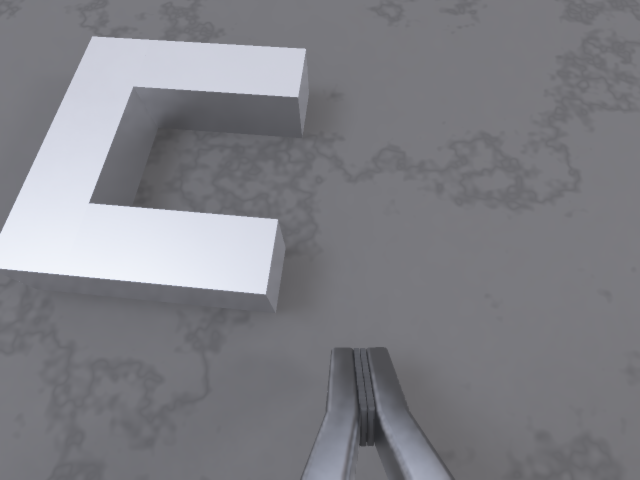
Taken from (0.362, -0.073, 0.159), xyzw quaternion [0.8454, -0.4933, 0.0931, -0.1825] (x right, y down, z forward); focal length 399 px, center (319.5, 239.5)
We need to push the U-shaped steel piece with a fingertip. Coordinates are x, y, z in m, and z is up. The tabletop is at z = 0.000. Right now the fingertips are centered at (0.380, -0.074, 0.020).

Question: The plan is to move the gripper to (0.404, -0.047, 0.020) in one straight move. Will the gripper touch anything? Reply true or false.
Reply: false

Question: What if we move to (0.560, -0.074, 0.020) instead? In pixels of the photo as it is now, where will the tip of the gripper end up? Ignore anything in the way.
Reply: (531, 27)
